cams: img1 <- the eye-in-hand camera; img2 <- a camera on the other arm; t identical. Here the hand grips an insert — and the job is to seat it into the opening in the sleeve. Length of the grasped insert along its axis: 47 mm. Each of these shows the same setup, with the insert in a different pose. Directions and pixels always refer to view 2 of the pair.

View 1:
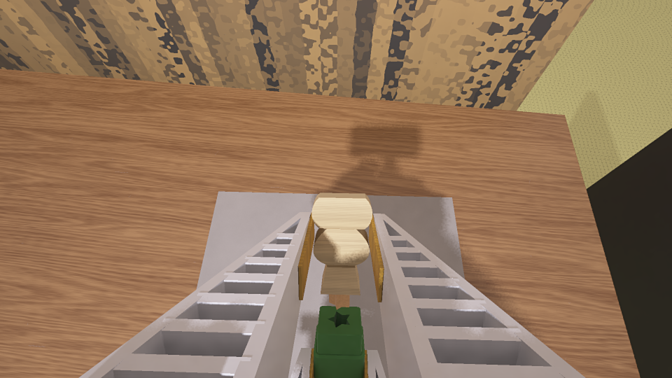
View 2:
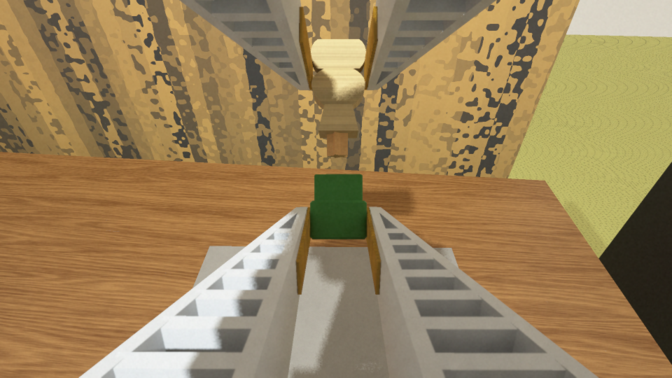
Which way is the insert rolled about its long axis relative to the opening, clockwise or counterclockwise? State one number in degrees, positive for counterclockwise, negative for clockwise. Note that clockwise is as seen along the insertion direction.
0
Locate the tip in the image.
[338, 156]
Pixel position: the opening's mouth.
[338, 176]
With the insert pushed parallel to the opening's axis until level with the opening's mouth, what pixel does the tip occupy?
[338, 176]

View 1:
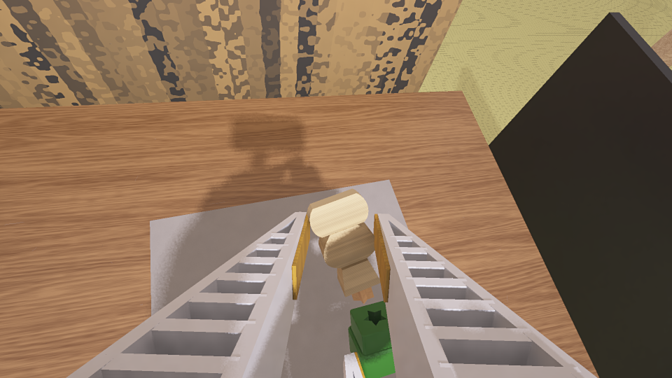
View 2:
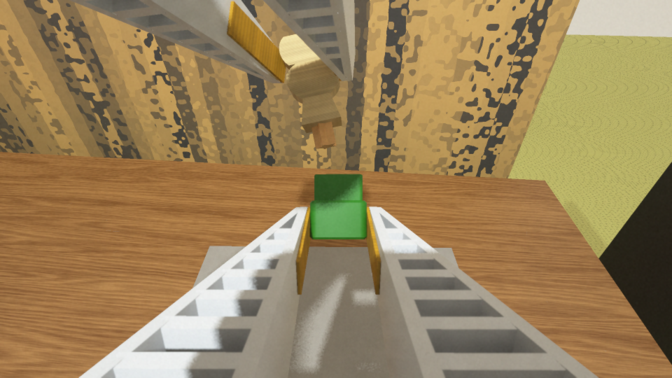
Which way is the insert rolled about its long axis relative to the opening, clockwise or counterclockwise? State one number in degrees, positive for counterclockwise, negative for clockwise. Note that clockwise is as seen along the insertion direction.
-3
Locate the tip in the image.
[327, 146]
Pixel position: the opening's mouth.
[338, 176]
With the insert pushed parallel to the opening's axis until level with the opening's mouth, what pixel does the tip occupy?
[327, 176]

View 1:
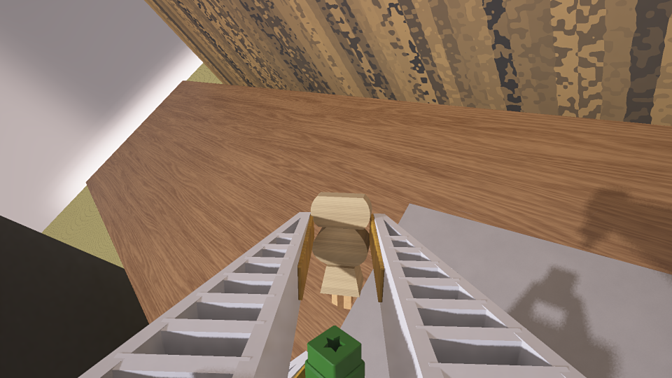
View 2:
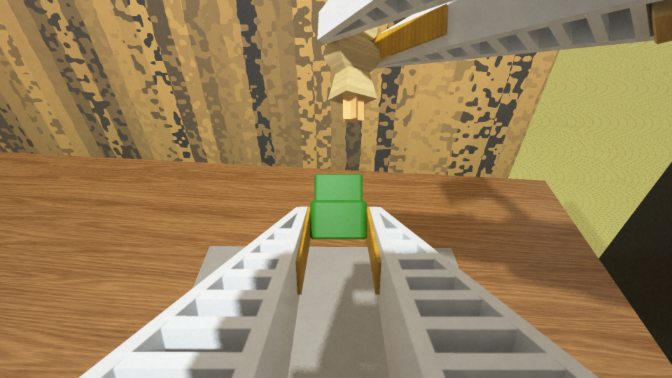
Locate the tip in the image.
[352, 120]
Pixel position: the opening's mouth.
[338, 176]
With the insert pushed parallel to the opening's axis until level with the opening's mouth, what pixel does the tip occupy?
[352, 176]
